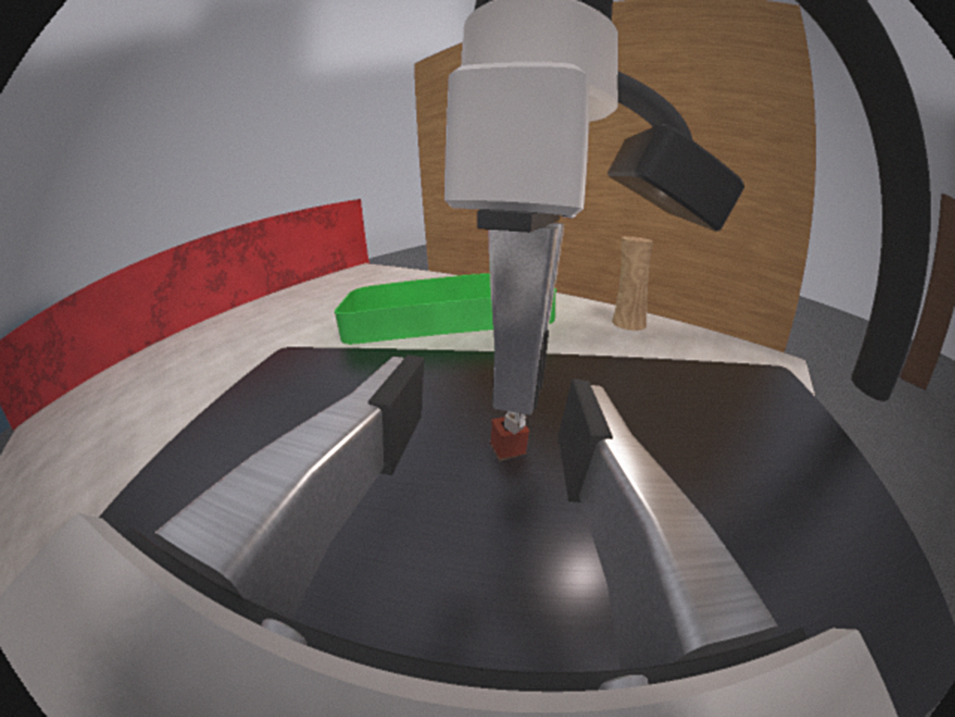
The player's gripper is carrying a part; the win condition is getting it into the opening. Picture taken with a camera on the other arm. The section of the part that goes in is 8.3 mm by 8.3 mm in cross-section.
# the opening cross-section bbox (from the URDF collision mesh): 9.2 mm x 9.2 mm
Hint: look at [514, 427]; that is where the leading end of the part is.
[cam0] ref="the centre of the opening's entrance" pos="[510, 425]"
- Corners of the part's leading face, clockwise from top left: [504, 427], [514, 421], [523, 428], [514, 434]
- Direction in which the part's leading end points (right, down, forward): [-0.02, 0.84, 0.55]
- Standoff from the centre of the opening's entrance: 0.7 mm
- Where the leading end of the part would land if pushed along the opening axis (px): [514, 428]
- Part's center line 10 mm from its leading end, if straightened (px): [515, 413]
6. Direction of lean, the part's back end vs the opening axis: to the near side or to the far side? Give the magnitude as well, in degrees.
Can't tell exactly from this view: probably between 13 degrees to the near side and 18 degrees to the far side. I'd look again from closer, or from another side.
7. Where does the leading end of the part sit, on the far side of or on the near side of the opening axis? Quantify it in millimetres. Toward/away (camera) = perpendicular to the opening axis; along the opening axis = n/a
3.0 mm to the near side
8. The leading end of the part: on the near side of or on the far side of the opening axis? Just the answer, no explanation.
Near side
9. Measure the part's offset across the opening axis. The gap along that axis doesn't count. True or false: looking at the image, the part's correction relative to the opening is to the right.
False
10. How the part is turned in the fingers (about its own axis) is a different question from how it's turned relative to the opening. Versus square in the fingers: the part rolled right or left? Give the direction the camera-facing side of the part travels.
Left
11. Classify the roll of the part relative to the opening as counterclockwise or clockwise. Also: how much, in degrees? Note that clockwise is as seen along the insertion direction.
Hard to tell from this view: somewhere between 12 degrees counterclockwise and 54 degrees counterclockwise. I'd look again from closer, or from another side.
